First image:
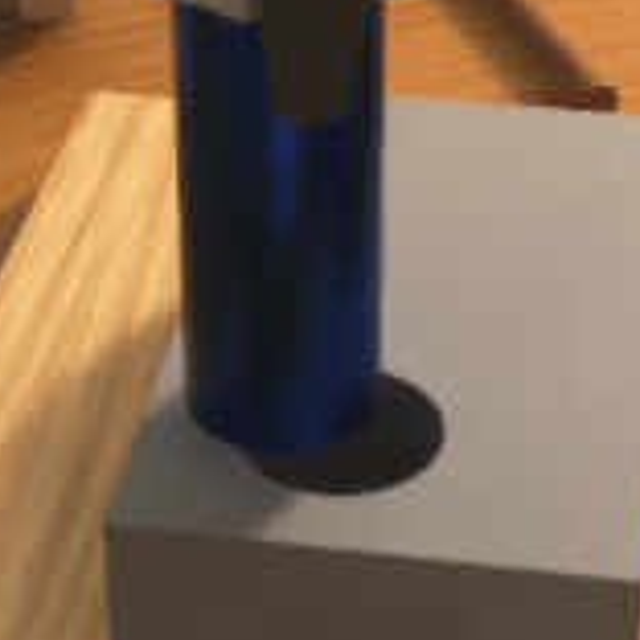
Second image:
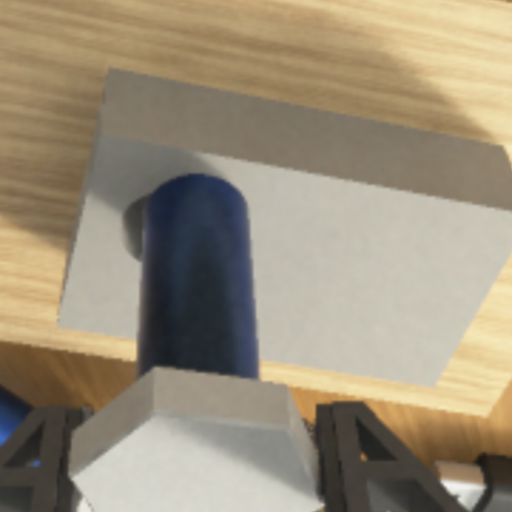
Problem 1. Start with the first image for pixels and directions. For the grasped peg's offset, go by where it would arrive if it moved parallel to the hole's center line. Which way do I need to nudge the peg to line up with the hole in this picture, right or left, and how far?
Right, 5.1 mm
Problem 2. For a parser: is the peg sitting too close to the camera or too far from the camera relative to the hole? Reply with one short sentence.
It is too far from the camera.
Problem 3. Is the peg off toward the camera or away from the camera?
away from the camera
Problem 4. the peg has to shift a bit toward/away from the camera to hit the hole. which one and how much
toward, 3.7 mm
